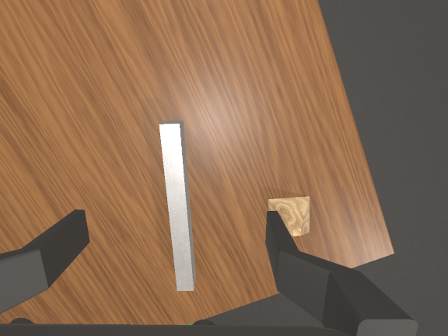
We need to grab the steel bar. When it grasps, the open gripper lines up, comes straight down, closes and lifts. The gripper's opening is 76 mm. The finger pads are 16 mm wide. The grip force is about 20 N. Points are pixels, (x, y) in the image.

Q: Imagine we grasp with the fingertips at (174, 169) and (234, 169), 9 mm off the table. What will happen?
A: A finger hits the steel bar on the way in.
